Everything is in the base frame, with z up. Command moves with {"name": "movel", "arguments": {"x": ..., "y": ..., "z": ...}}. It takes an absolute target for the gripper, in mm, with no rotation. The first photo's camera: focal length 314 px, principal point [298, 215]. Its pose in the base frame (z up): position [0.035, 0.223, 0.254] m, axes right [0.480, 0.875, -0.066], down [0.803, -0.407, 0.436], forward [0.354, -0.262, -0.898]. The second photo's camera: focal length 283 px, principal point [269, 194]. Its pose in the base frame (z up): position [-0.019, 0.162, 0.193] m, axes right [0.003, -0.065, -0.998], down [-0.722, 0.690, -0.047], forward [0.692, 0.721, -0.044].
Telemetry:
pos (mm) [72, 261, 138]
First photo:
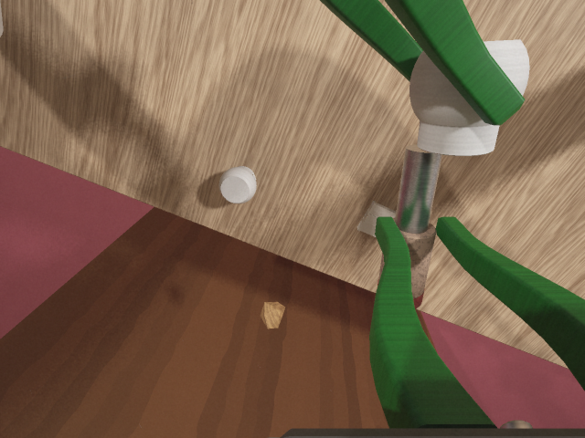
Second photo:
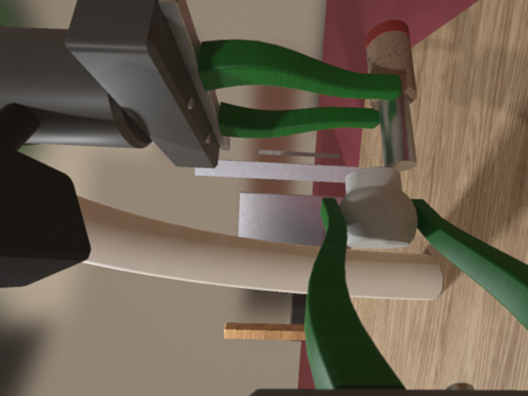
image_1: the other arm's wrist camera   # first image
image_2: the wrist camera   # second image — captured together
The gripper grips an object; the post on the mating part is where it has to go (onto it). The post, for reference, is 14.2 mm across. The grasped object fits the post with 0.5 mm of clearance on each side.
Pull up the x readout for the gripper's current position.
72 mm
